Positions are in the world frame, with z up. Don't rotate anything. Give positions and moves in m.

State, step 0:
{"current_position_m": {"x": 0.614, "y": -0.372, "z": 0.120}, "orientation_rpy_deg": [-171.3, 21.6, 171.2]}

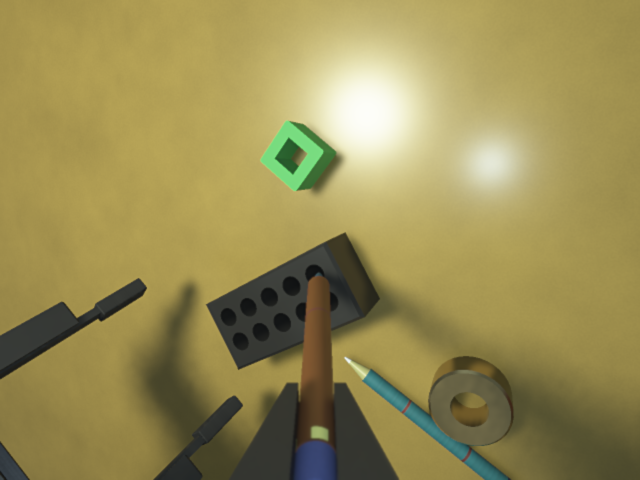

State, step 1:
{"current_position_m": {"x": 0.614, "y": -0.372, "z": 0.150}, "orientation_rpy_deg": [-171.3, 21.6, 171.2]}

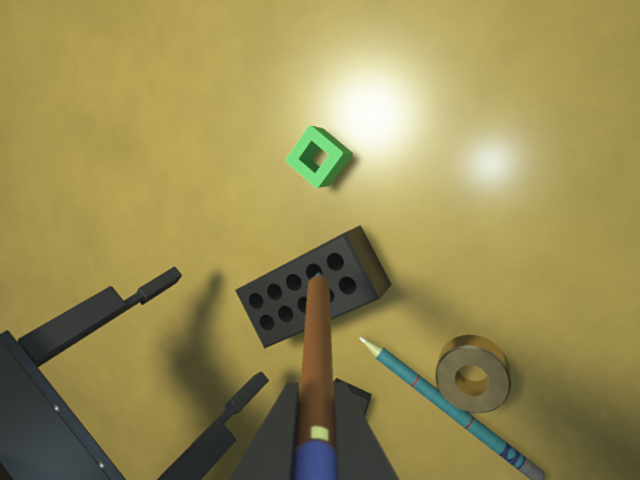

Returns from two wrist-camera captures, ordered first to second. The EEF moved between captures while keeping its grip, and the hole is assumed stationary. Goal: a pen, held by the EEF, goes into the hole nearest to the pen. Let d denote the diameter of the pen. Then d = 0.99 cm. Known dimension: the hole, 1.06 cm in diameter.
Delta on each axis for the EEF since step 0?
{"x": 0.000, "y": 0.000, "z": 0.030}
